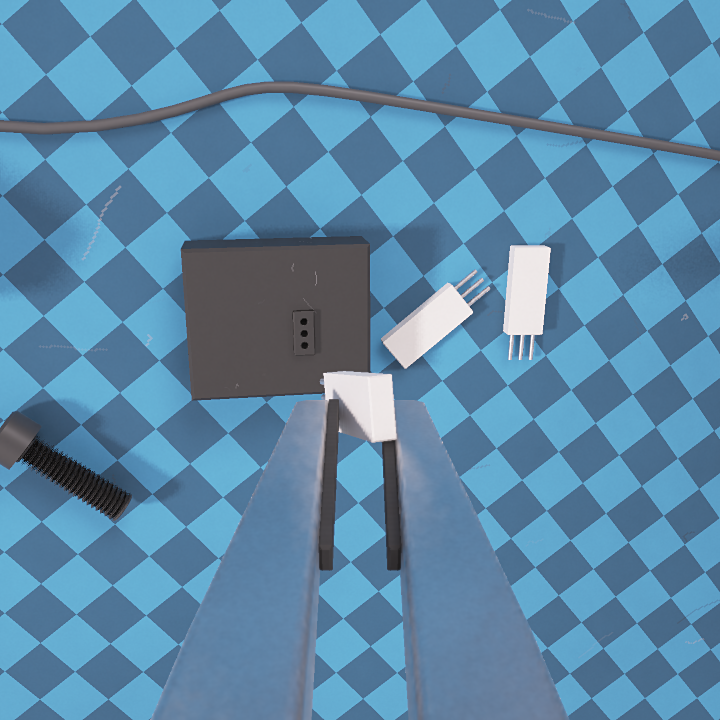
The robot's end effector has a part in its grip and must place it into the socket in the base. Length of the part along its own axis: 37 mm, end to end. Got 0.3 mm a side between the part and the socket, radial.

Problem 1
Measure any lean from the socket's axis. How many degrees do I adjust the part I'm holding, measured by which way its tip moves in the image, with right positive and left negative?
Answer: 15°
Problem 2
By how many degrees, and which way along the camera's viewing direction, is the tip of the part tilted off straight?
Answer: 12° away from the camera
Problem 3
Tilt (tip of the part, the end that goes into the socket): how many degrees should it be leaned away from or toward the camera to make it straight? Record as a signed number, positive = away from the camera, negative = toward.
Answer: -12°
